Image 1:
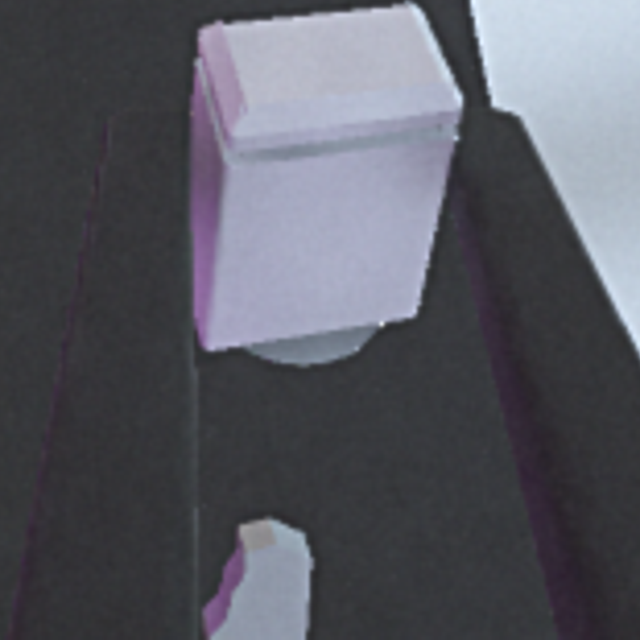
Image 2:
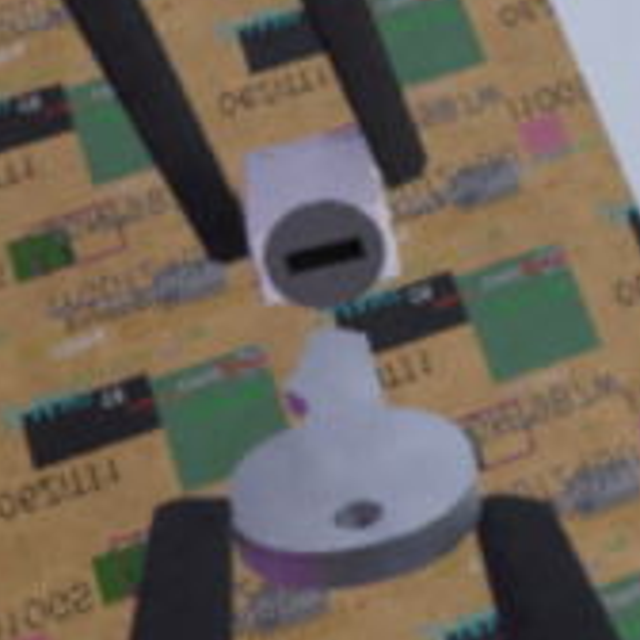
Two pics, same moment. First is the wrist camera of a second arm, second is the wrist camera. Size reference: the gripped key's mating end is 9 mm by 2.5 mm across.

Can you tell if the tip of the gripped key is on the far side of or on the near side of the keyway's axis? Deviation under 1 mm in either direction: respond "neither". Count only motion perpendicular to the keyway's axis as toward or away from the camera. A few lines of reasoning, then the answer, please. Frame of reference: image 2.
Image 2: leading end at (321, 341), keyway at (324, 255)
Image 1: leading end at (257, 535), keyway at (295, 278)
Let g be the gap along the axis, d the offset away from image 2's camera, and s the offset to the right in image 2
s ≈ -1.9 mm
In image 2 it looks 8.6 mm out along the axis: 0.49 g + 0.87 d + 0.01 s = 8.6
In image 1 it looks 20.2 mm out along the axis: 0.63 g - 0.7 d - 0.35 s = 20.2
Solving: g = 25.8 mm, d = -4.6 mm
Answer: near side
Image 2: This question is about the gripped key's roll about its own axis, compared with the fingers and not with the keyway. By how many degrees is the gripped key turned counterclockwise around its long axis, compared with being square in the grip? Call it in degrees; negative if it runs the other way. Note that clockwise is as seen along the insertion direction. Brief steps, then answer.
Across its leading end, its midline runs from (308, 344) to (334, 339)
Square in the fingers, that would run from (308, 341) to (334, 341)
So it's rolled about 13° counterclockwise
Answer: 13
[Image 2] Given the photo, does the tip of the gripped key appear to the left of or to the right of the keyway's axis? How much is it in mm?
left, 1.9 mm
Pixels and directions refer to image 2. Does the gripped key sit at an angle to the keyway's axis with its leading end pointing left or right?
left
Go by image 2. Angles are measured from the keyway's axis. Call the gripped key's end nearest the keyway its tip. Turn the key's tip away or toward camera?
toward
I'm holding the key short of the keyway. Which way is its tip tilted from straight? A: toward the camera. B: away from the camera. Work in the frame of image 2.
B
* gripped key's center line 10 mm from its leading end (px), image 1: (253, 615)
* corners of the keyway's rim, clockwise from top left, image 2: (283, 253), (360, 235), (365, 257), (288, 275)
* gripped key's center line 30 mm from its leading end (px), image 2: (354, 497)
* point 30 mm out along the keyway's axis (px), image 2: (349, 398)
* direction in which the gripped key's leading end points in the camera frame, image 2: [-0.10, -0.26, 0.96]
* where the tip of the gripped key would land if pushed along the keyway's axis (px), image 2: (303, 224)
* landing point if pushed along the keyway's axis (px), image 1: (291, 334)
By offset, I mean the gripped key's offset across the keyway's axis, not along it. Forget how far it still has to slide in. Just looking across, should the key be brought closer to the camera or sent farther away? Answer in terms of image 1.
farther away
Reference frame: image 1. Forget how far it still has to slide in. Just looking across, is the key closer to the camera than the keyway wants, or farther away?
closer
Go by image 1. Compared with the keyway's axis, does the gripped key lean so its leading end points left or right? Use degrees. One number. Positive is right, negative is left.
-5
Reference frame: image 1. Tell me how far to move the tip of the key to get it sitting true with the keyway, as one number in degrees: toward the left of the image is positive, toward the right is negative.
-5°
